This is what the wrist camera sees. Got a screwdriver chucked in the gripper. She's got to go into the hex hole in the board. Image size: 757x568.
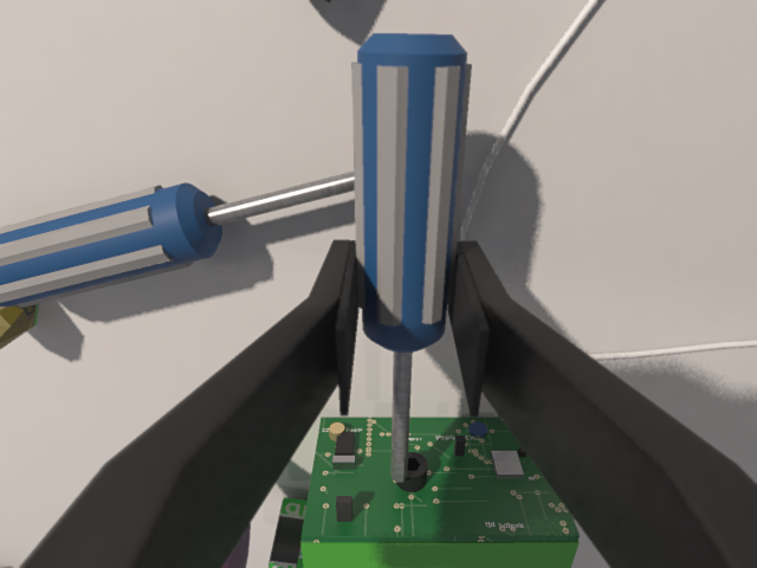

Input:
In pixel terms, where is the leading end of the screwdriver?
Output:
[399, 476]
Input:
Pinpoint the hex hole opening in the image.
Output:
[411, 464]
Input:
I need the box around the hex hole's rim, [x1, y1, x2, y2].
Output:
[403, 458, 419, 470]
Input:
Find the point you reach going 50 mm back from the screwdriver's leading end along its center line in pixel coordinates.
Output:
[403, 342]
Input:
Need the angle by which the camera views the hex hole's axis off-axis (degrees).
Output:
41°
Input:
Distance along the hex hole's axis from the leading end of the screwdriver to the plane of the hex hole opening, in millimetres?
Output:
1.1 mm
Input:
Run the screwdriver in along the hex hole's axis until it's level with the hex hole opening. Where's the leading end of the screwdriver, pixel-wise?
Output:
[398, 479]
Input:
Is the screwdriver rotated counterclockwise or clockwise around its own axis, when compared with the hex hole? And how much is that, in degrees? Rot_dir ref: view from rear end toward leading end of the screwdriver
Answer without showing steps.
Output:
0°
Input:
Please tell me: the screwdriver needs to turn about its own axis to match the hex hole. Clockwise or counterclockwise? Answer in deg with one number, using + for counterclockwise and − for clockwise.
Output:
0
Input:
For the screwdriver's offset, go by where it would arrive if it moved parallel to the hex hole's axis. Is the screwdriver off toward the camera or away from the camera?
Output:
toward the camera
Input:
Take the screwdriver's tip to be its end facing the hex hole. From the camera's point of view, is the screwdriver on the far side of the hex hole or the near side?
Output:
The near side
